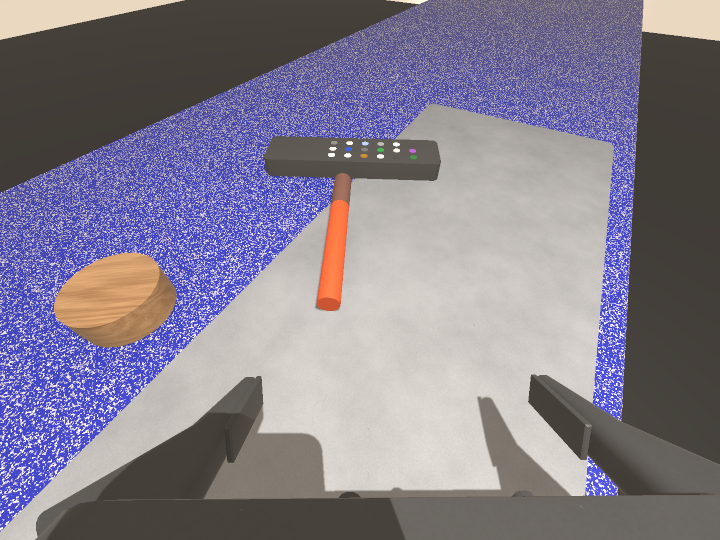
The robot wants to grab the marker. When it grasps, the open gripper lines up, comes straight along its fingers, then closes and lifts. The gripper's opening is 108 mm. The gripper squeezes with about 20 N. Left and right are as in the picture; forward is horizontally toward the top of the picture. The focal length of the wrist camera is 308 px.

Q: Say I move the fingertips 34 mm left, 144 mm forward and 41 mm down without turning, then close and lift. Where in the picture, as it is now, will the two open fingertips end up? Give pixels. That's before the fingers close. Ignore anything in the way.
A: [268, 225] and [402, 224]

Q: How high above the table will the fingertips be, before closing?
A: 11 mm

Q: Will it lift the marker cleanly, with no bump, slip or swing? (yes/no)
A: yes

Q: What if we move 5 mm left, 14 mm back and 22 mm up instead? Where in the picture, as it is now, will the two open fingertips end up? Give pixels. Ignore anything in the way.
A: [220, 410] and [555, 408]

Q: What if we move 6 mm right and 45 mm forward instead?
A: [292, 297] and [508, 296]

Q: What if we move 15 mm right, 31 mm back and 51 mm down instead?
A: [307, 493] and [538, 492]
